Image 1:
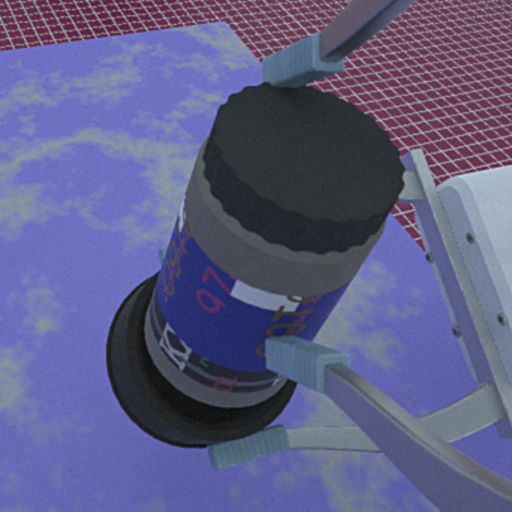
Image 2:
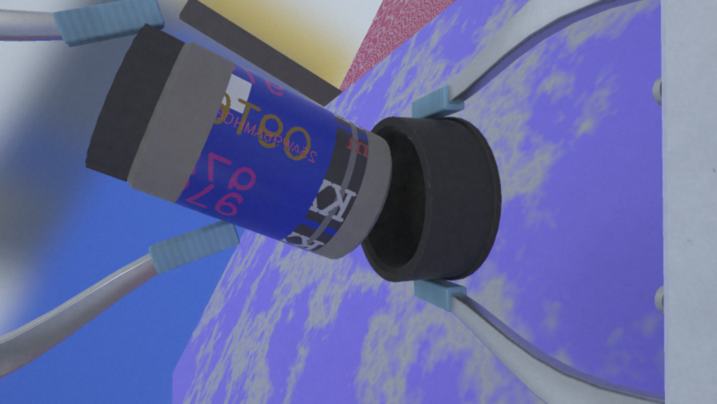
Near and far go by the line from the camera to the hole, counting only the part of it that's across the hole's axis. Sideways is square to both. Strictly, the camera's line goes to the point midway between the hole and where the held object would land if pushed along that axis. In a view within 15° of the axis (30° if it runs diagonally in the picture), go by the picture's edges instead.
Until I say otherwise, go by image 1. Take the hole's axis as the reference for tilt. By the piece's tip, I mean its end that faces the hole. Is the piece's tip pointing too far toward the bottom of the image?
Yes
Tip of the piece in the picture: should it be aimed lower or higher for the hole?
higher
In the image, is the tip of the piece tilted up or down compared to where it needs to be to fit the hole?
down
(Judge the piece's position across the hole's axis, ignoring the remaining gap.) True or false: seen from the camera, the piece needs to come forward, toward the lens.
False
